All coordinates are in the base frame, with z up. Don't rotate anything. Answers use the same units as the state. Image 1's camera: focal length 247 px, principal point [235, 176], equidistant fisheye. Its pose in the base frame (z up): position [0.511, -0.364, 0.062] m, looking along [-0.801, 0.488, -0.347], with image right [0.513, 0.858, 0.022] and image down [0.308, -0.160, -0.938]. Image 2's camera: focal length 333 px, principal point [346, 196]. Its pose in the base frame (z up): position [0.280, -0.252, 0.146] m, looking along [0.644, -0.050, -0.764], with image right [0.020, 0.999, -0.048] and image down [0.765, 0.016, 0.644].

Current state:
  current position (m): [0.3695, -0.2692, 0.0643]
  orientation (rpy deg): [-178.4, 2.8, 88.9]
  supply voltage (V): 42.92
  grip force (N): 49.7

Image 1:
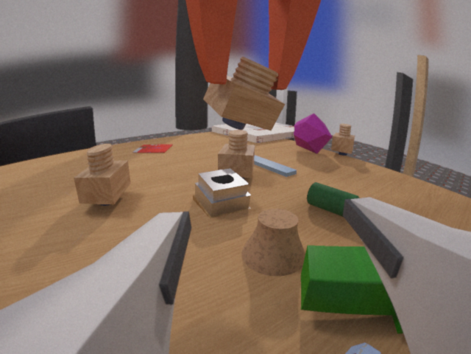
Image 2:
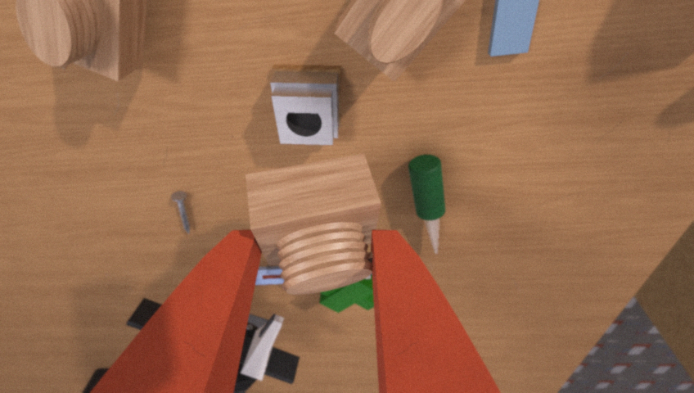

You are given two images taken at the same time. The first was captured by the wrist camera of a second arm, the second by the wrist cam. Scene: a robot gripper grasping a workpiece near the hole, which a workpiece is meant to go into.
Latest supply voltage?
42.92 V
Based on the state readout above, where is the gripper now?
[0.3695, -0.2692, 0.0643]
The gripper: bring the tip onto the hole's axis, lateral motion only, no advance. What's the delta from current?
[0.0032, -0.0069, -0.0004]
